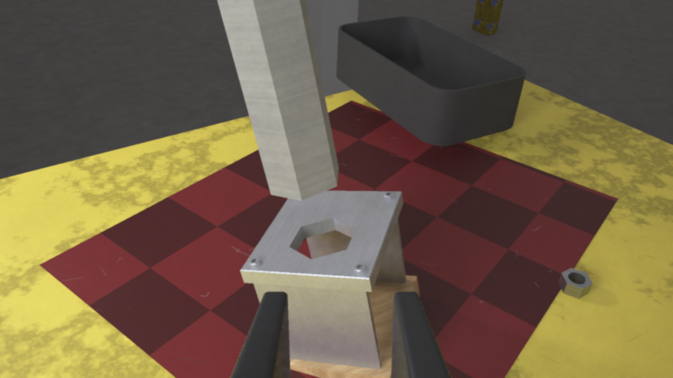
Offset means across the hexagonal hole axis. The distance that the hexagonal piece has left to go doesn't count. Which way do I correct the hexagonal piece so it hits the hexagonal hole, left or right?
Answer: right

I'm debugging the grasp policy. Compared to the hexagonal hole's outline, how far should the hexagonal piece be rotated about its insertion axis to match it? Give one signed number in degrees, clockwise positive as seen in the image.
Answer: 15°

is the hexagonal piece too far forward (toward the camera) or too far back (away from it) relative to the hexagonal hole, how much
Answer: too far forward, 7.1 mm
